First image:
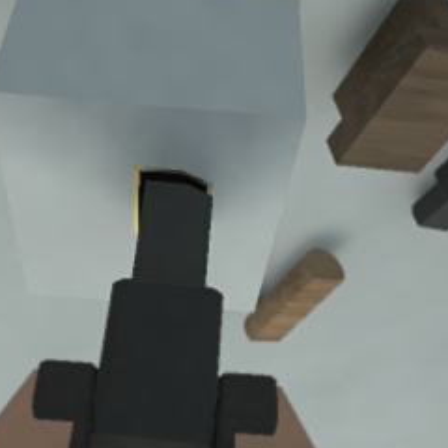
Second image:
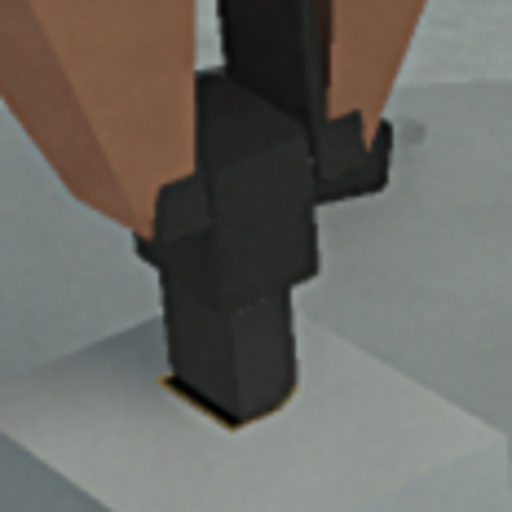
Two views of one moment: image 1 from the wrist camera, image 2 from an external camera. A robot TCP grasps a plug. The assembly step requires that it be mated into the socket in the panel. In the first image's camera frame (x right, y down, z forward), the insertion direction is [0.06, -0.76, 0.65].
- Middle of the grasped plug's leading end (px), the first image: (177, 210)
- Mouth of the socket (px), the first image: (171, 204)
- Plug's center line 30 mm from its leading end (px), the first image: (153, 423)
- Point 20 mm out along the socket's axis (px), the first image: (160, 332)
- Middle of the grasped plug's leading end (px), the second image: (239, 381)
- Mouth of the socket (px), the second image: (231, 388)
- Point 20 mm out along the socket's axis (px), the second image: (212, 233)
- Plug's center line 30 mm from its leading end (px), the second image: (216, 153)
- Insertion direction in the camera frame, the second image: [0.08, 0.86, 0.50]
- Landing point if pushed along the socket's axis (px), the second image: (240, 386)
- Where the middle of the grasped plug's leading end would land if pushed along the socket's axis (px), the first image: (178, 205)
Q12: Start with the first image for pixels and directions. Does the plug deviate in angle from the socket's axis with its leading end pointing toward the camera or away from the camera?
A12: Toward
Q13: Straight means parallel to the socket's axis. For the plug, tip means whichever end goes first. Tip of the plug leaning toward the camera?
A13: Yes
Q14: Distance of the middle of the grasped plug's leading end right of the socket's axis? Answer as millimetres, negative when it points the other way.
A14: 1.0
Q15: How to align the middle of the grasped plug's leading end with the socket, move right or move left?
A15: Left
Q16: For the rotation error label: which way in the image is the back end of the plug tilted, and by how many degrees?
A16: Left, 2°
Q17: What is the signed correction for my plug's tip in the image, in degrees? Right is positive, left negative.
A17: -2°
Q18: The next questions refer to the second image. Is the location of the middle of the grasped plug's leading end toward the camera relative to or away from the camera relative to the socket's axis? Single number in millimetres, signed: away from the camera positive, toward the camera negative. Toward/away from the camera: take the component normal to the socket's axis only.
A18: 0.2
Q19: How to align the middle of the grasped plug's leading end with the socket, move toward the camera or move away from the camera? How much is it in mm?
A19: Toward, 0.2 mm
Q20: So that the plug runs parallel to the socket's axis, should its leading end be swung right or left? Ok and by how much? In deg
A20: Right, 1 degree
